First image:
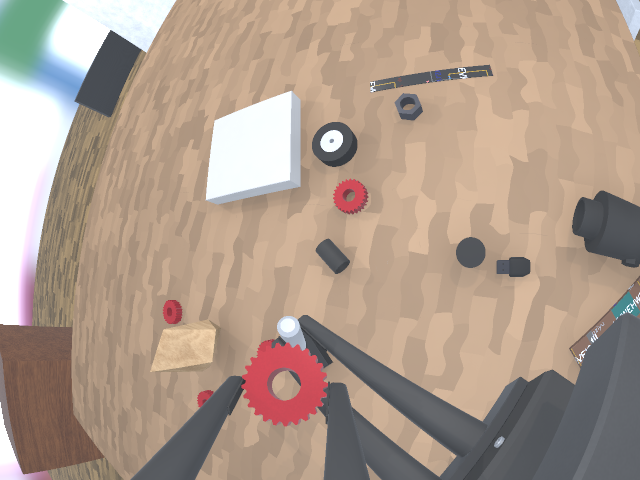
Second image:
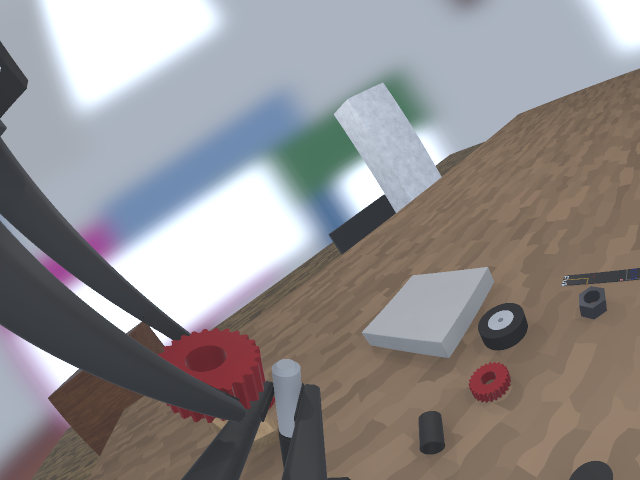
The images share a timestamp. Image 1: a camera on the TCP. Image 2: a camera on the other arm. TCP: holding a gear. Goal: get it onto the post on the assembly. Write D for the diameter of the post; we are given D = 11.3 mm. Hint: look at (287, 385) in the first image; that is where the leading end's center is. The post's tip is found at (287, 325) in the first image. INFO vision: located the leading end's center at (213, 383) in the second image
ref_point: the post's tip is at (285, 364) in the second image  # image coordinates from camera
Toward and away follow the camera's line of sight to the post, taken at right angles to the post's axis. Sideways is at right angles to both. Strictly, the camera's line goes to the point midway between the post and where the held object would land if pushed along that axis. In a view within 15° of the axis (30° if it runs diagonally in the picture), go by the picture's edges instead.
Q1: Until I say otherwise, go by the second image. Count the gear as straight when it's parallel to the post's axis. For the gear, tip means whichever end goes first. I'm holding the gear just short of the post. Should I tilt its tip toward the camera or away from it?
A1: Toward the camera.

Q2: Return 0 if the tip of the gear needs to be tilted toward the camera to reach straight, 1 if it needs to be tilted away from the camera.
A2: 0

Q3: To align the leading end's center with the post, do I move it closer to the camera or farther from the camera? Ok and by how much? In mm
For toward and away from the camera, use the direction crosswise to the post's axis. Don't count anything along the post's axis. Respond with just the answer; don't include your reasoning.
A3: 14.9 mm farther

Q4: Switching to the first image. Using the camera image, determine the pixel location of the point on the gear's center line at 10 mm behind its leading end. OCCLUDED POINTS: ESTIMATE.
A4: (284, 384)

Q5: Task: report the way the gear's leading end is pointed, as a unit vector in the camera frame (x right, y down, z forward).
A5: [0.04, 0.52, 0.85]

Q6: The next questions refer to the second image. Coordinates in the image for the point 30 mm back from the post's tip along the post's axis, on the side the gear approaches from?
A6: (281, 295)

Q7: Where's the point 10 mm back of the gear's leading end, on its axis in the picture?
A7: (206, 360)

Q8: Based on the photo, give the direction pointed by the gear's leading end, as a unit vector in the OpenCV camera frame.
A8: [0.05, 0.96, 0.28]

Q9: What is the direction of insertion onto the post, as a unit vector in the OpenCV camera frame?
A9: [0.01, 0.97, 0.23]

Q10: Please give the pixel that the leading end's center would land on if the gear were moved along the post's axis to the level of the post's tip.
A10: (216, 397)

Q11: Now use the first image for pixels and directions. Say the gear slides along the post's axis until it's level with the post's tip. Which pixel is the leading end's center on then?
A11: (289, 387)

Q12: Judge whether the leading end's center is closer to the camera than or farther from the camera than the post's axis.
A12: Closer

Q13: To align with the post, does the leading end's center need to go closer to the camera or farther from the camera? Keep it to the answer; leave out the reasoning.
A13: Farther
